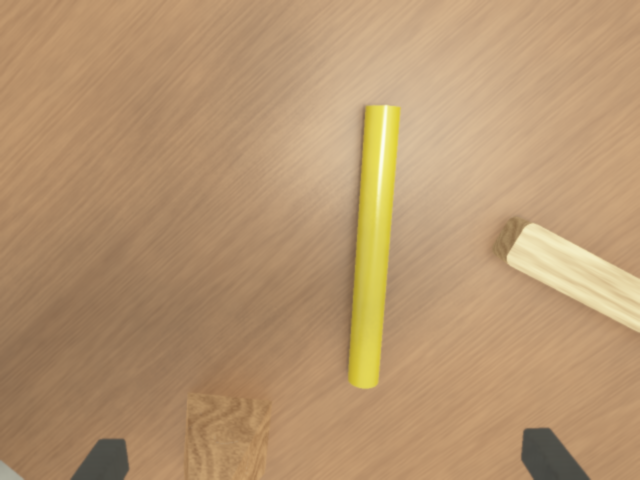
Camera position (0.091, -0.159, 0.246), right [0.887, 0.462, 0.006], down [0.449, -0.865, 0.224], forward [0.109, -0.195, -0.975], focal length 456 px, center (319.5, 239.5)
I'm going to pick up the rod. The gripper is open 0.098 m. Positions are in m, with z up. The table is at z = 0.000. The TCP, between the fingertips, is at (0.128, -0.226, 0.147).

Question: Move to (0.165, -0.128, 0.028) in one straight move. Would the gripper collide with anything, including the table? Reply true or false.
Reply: false
